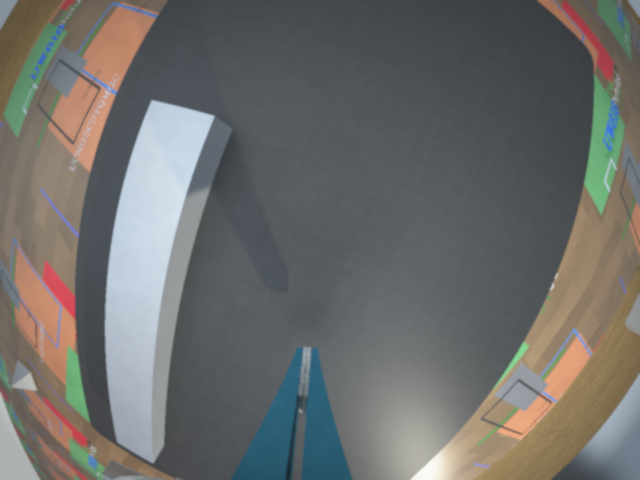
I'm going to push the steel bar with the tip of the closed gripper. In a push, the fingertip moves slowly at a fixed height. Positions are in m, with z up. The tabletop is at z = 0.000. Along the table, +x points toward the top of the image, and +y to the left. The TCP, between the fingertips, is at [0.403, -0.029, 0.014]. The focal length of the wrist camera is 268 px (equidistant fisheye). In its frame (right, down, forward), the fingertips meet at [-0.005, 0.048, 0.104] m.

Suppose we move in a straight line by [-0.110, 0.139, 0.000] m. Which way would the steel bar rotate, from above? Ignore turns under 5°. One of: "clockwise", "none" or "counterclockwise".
clockwise
